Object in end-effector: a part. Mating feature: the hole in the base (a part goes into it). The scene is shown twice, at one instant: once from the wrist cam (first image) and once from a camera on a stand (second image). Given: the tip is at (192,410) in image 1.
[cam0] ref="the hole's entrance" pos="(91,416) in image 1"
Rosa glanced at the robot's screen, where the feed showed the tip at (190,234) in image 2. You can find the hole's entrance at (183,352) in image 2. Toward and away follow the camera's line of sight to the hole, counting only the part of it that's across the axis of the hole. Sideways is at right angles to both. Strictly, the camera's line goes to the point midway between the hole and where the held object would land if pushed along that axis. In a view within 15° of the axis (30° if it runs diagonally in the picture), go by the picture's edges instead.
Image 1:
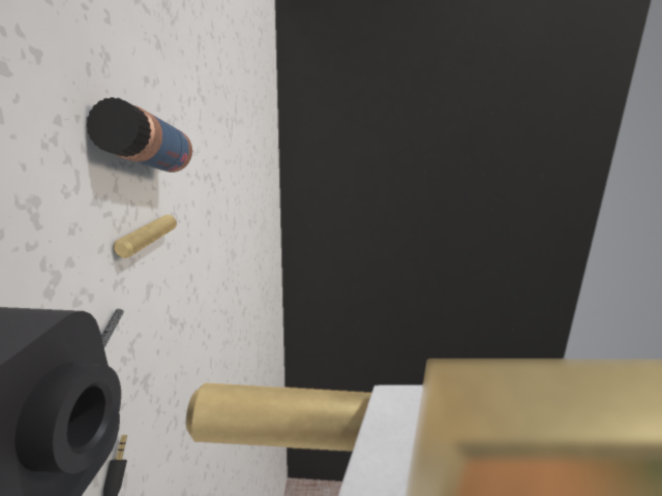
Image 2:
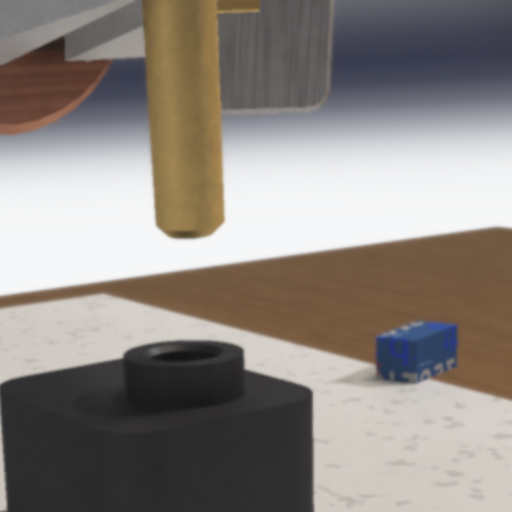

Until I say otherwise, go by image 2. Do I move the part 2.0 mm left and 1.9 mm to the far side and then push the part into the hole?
Not yet. Tilt the part's tail end 5.2° to the far side, pivoting on its tip. Then make that move, and guide it straight in.
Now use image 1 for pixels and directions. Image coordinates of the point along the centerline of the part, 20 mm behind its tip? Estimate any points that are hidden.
(282,416)
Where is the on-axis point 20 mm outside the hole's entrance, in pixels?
(181,422)
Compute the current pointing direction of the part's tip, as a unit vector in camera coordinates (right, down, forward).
[-1.00, -0.07, -0.03]
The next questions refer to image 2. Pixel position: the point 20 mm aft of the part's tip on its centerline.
(184,118)
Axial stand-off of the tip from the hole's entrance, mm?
21.4 mm
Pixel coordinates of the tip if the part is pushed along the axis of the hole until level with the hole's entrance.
(194,354)
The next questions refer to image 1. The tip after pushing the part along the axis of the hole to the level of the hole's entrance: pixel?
(98,405)
